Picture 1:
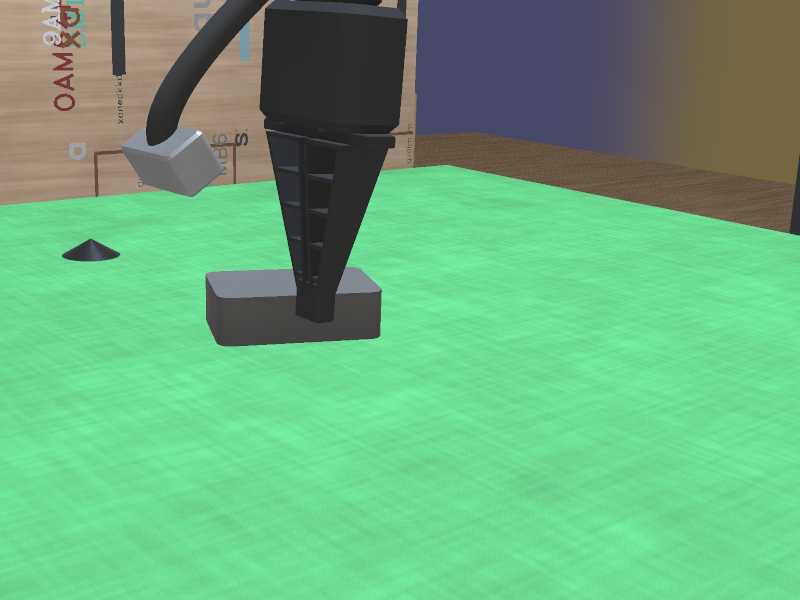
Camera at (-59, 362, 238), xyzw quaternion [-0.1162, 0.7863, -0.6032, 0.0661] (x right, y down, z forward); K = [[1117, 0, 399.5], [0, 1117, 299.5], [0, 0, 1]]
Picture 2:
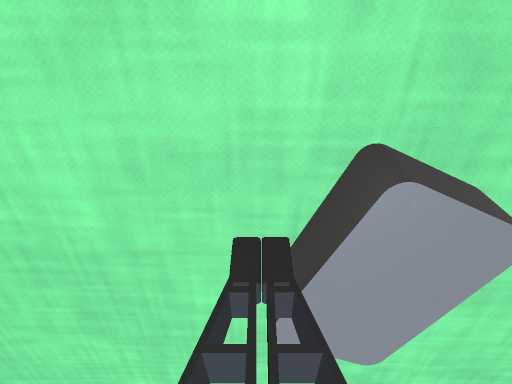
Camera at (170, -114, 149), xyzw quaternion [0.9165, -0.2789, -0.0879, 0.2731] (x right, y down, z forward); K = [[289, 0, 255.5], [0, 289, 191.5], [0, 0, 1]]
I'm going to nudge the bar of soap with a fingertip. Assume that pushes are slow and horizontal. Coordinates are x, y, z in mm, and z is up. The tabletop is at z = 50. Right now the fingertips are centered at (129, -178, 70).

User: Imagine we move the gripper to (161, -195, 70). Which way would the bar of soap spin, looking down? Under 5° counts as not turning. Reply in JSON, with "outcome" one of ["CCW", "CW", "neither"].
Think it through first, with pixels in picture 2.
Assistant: The push goes from (261, 247) to (362, 240).
In picture 2, it goes mostly right.
The center of mass is at (371, 269). Projected to the push's height, it's at (376, 282).
The push's line passes above the center of mass.
Pushing right, above the center of mass, turns it clockwise.
Answer: {"outcome": "CW"}
